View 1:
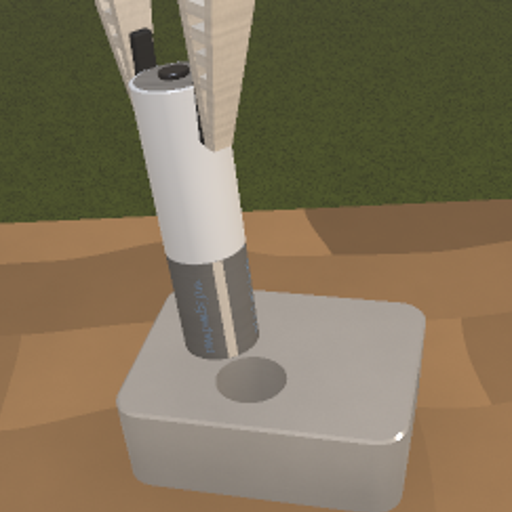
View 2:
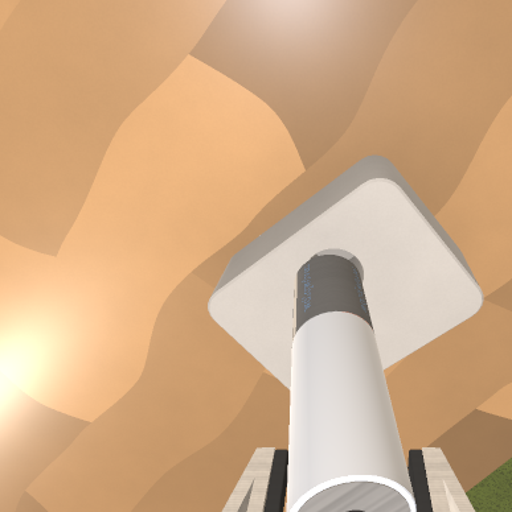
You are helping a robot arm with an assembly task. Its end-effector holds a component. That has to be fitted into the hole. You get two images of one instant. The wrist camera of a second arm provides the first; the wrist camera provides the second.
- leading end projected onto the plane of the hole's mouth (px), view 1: [228, 395]
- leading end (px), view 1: [222, 339]
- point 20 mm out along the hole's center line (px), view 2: [332, 308]
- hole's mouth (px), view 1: [251, 379]
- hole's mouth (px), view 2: [334, 275]

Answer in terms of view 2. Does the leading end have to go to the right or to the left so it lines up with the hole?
right
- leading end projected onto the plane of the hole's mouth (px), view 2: [330, 251]
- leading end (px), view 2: [327, 283]

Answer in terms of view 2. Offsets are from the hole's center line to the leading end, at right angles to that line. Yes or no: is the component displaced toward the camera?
Yes

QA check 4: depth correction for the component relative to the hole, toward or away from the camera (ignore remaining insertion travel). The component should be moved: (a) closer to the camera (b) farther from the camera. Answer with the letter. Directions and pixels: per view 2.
b
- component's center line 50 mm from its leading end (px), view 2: [341, 418]
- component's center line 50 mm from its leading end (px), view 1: [190, 163]
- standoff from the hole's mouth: 21 mm

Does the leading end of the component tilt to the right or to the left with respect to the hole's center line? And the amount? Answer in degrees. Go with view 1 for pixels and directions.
right, 3°

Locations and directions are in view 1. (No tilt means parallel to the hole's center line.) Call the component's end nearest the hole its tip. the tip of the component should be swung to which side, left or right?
left

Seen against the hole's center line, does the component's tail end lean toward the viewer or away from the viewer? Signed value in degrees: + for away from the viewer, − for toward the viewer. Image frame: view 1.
+5

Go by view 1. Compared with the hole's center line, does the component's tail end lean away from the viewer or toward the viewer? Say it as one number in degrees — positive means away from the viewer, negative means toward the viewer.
+5
